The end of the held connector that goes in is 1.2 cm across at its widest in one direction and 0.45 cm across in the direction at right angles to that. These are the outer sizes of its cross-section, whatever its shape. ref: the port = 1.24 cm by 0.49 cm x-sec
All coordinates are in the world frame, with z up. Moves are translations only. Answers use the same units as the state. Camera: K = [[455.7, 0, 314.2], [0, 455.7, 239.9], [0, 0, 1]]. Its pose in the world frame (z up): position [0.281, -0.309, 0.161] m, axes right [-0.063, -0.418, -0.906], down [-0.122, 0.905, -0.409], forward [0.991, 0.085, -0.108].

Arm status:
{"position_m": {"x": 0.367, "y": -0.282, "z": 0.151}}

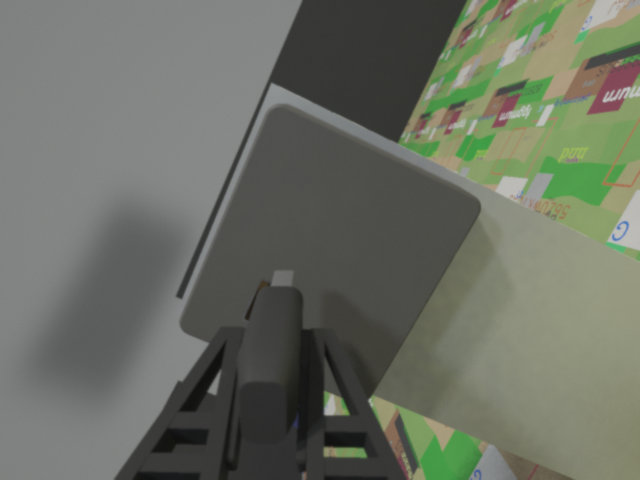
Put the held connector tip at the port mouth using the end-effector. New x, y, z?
{"x": 0.381, "y": -0.274, "z": 0.154}
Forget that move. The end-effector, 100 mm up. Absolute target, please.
{"x": 0.367, "y": -0.282, "z": 0.251}
